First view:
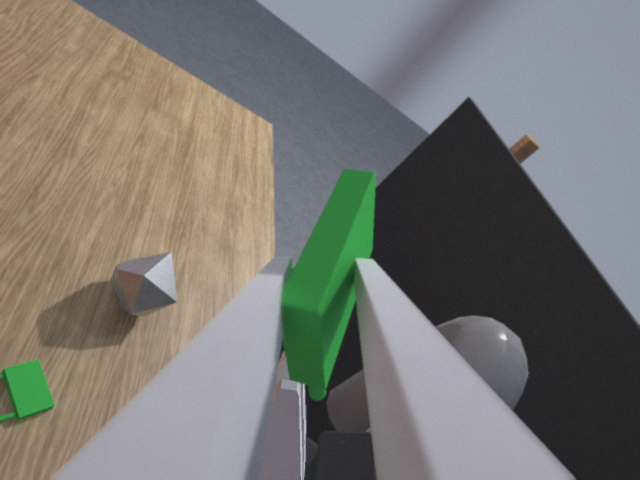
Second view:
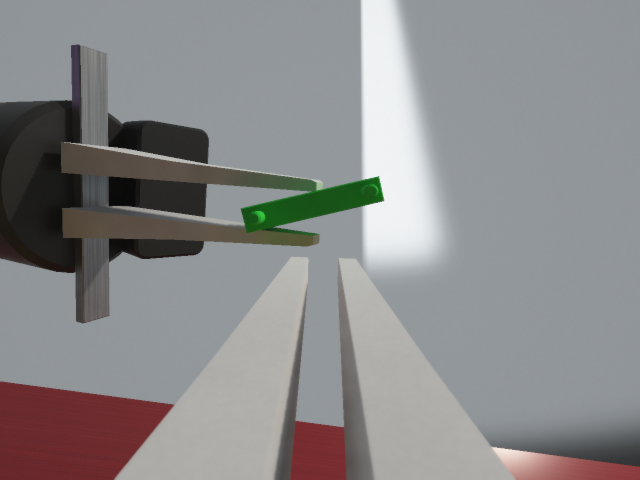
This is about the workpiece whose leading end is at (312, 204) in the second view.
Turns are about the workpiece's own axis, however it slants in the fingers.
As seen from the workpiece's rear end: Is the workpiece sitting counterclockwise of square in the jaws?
no
